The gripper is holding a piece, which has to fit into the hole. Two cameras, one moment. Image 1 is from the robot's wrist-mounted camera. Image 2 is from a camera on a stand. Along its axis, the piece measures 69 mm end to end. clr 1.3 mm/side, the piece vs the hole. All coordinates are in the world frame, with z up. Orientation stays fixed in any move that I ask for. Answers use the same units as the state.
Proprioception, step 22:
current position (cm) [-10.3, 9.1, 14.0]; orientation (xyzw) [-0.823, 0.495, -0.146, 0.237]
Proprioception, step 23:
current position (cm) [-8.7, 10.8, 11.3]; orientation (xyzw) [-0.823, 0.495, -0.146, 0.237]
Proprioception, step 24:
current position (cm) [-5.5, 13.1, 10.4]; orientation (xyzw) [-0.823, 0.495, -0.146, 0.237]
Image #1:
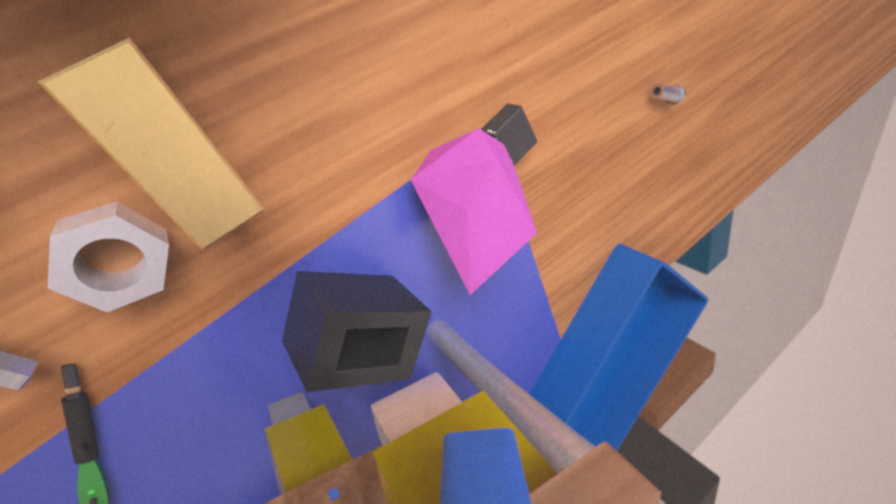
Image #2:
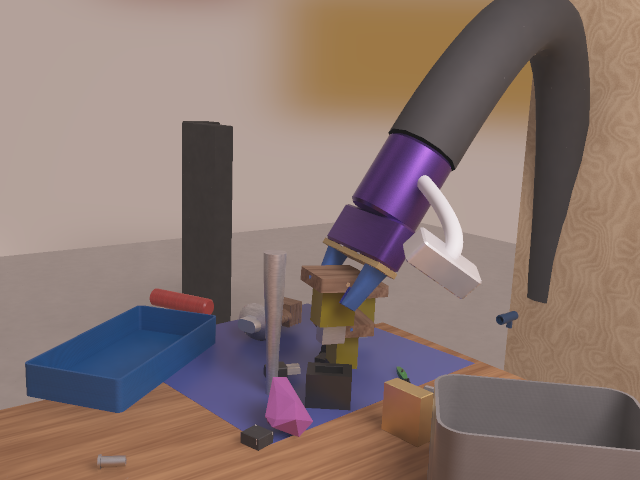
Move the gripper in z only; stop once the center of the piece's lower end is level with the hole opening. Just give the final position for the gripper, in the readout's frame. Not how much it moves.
[-5.5, 13.1, 7.7]
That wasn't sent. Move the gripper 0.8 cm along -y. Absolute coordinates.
[-5.5, 12.3, 10.4]
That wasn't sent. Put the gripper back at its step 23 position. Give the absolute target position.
[-8.7, 10.8, 11.3]
